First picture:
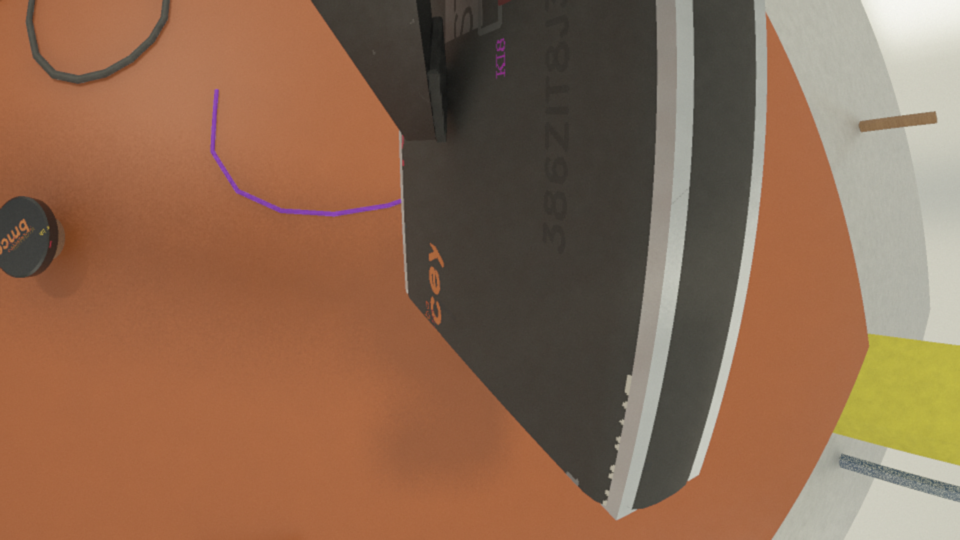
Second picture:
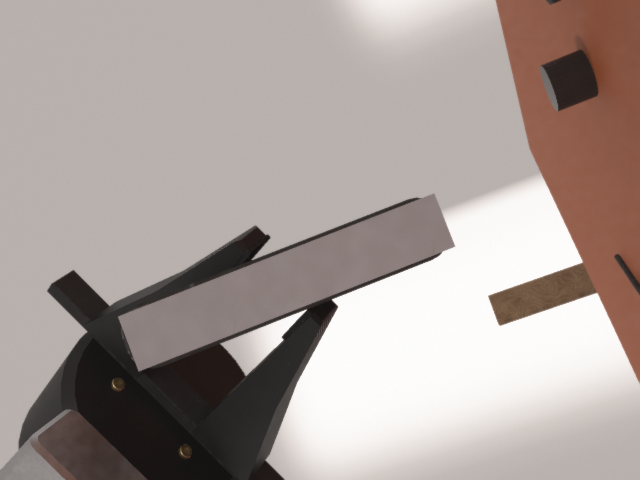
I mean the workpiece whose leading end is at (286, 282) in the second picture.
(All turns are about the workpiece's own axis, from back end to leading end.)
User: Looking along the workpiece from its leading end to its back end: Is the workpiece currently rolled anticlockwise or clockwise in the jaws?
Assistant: clockwise

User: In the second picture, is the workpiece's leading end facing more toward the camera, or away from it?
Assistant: toward

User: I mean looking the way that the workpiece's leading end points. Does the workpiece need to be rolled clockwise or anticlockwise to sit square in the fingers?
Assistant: clockwise

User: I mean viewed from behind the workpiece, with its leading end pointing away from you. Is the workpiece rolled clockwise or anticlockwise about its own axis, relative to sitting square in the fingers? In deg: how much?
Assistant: anticlockwise, 24°
